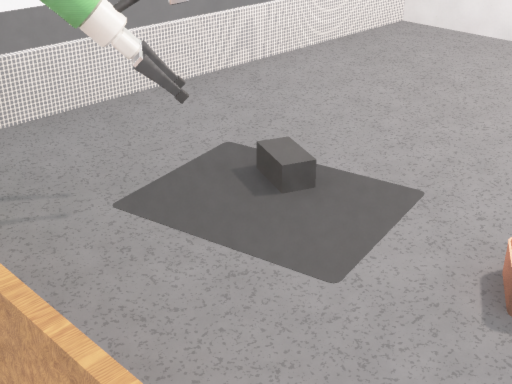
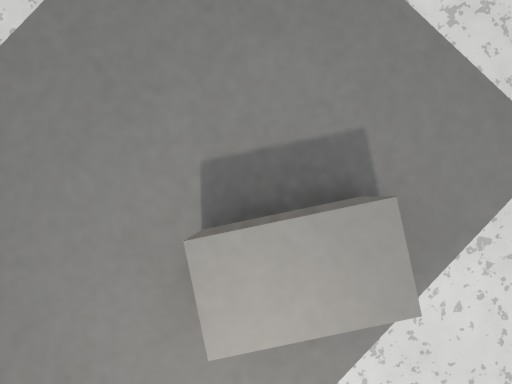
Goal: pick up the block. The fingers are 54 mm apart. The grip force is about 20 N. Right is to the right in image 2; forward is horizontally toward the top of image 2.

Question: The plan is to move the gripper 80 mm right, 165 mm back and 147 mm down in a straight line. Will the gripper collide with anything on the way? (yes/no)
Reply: yes
